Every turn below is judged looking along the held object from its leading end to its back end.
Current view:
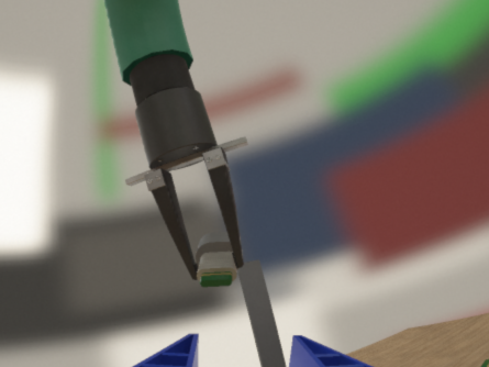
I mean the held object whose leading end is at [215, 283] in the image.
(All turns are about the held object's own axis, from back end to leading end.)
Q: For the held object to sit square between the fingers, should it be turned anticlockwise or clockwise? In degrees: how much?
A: 14 deg anticlockwise

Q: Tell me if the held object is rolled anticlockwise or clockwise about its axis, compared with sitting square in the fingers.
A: Clockwise
